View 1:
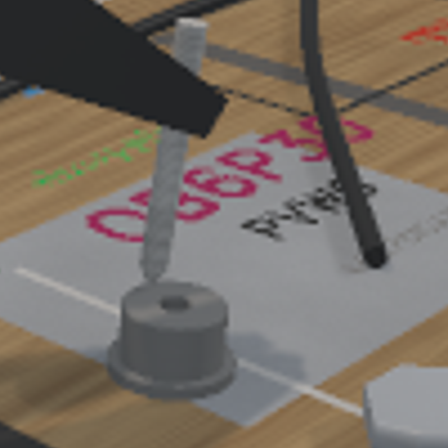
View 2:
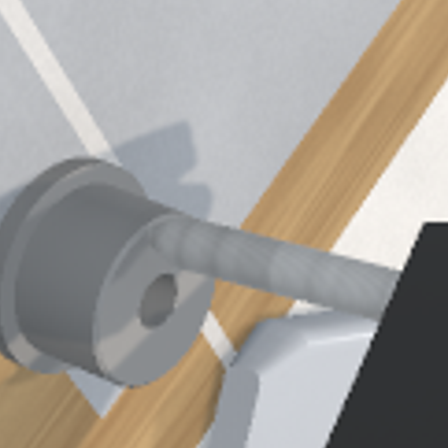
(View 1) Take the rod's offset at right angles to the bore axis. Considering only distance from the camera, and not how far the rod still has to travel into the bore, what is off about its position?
It is too far from the camera
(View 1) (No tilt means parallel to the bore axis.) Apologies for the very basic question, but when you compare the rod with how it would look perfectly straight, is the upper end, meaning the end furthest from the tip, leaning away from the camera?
Yes
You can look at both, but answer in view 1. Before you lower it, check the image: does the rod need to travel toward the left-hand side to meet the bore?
No
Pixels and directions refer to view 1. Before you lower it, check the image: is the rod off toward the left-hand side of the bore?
Yes
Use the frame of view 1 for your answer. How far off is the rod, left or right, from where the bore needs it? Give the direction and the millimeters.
4.2 mm left
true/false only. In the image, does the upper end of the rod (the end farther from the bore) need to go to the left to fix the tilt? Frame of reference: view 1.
true
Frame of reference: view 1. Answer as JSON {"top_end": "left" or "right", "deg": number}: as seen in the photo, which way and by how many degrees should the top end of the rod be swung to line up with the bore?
{"top_end": "left", "deg": 5.3}
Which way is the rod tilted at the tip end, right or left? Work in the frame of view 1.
Left
